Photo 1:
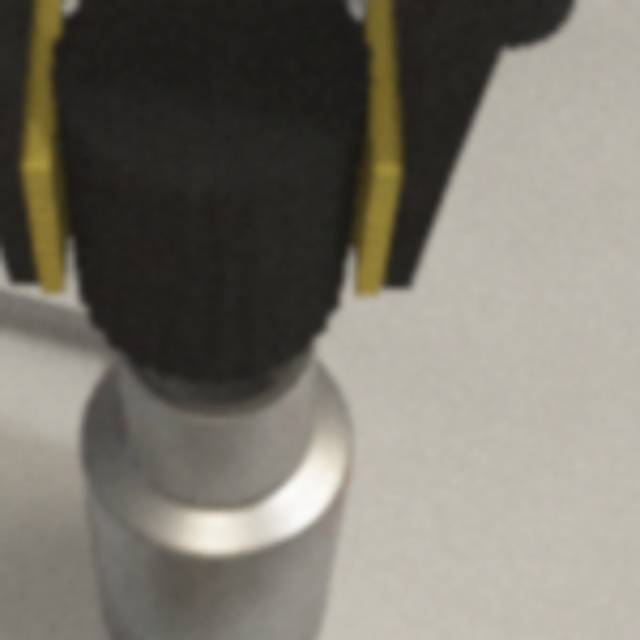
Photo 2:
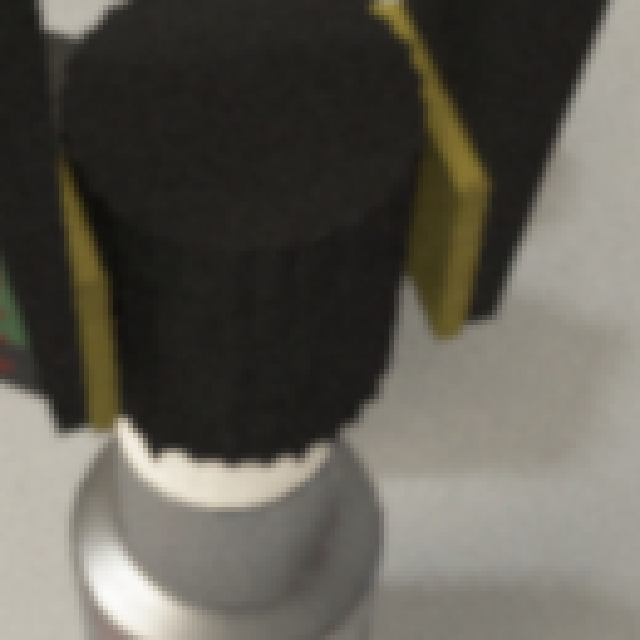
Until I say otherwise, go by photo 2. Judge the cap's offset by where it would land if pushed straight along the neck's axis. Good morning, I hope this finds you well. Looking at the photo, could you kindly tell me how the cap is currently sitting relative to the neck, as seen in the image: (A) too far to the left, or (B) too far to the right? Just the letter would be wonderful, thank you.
B

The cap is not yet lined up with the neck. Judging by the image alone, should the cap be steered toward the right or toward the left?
Toward the left

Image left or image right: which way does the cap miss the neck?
Image right
